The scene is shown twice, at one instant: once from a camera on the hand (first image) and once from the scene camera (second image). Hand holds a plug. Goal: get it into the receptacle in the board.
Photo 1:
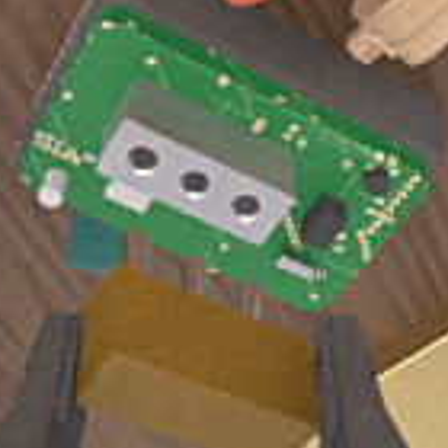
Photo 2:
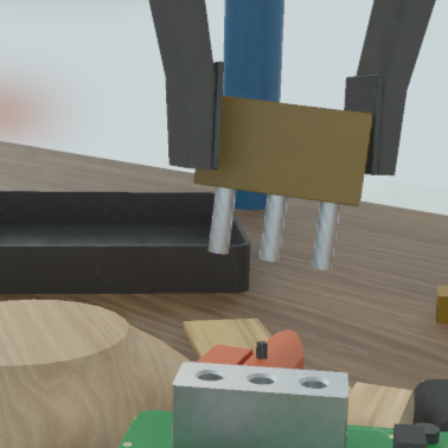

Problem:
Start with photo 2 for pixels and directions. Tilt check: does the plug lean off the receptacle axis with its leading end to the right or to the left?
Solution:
left
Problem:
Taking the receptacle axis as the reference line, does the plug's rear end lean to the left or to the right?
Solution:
right
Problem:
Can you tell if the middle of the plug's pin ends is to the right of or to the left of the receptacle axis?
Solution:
right
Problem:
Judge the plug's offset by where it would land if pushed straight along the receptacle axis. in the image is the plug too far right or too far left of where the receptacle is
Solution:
too far right
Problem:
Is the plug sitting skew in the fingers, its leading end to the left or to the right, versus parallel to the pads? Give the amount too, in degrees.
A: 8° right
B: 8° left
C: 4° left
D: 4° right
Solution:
C
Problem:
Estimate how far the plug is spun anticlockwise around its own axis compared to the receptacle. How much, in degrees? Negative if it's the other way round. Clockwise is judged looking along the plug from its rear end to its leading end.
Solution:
-4
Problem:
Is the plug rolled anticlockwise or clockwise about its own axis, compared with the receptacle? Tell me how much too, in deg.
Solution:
clockwise, 4°
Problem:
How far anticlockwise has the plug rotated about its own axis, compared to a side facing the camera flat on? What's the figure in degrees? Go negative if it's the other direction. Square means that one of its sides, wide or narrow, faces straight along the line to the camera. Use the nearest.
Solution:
-6
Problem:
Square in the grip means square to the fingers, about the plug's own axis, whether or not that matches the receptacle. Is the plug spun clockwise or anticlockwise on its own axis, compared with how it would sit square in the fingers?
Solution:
clockwise
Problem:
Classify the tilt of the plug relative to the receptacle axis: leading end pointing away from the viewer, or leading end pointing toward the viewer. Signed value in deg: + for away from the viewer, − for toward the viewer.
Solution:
-5
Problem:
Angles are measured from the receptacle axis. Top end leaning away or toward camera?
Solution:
away
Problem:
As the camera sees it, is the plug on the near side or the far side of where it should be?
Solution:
the far side
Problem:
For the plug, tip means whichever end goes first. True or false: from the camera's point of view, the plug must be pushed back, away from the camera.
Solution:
False
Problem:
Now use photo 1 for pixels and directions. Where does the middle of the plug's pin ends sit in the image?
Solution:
(193, 266)
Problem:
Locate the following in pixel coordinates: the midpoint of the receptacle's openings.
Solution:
(194, 185)
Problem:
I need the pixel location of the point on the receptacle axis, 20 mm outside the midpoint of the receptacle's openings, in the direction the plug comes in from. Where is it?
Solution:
(185, 250)
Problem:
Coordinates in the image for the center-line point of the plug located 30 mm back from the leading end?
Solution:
(200, 390)
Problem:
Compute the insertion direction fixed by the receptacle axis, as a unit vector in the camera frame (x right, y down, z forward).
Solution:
[0.04, -0.51, 0.86]
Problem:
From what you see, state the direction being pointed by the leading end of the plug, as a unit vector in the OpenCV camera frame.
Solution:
[-0.08, -0.48, 0.87]
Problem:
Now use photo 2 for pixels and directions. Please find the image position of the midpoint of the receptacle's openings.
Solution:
(261, 378)
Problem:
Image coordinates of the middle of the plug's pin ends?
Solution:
(269, 259)
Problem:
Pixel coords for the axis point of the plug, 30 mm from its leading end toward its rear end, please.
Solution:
(286, 129)
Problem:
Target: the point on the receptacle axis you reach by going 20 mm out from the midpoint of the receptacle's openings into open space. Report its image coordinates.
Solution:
(264, 294)
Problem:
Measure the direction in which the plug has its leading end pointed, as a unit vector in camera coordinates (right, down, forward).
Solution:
[-0.12, 0.99, 0.10]
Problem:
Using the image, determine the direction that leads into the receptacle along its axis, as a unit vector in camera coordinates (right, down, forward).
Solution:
[-0.02, 0.98, 0.17]
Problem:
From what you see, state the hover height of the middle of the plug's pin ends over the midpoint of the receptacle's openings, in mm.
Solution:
27.3 mm
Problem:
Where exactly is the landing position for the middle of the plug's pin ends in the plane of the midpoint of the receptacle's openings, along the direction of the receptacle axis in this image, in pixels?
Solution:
(265, 373)
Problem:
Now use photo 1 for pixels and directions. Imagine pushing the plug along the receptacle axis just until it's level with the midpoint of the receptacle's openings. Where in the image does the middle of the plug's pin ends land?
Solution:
(205, 174)
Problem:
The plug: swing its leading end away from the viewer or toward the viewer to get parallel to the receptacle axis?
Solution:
toward
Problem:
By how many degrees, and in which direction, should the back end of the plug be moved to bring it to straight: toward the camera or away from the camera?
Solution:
3°, away from the camera
